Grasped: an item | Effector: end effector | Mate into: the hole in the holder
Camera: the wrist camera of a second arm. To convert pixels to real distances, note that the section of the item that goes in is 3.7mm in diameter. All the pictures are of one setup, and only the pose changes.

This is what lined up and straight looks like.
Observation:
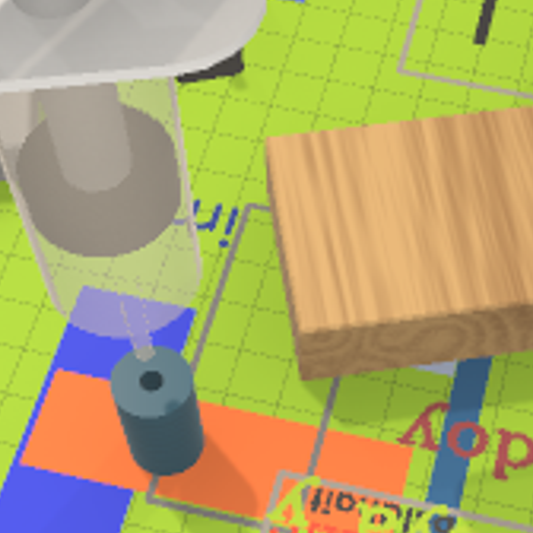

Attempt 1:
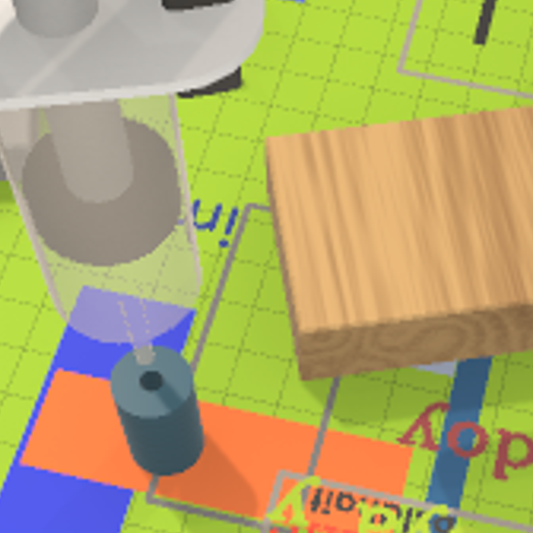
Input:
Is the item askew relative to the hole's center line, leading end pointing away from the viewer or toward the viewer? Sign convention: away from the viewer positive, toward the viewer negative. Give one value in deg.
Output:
0
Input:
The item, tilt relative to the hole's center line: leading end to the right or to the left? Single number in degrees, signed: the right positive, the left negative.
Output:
0
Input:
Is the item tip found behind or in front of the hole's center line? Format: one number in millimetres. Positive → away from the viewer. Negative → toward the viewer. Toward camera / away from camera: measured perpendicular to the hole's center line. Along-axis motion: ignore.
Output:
1.8

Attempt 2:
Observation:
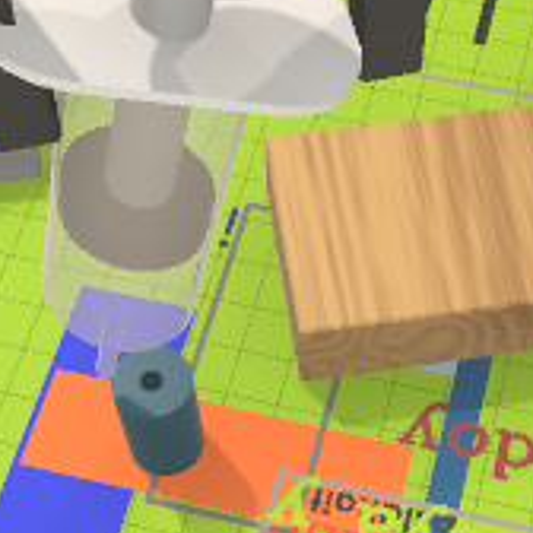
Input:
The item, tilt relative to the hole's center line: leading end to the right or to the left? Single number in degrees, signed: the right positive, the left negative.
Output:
-16

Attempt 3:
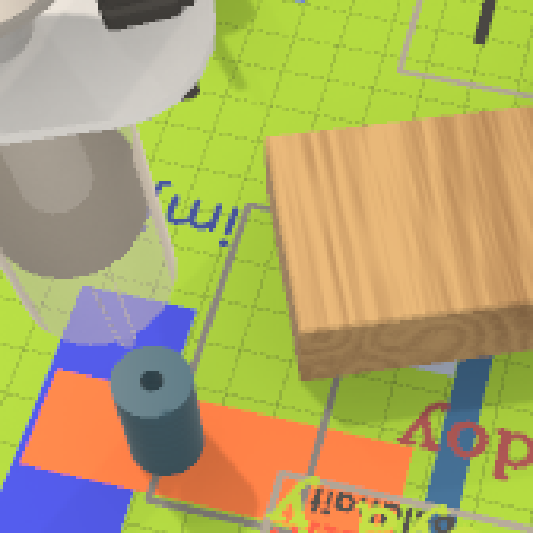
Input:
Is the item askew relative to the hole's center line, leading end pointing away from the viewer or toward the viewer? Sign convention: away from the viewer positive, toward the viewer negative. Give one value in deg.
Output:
7
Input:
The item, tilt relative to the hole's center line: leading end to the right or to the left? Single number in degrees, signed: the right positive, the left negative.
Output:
4
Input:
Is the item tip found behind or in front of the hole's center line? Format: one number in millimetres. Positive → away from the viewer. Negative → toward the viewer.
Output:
1.0
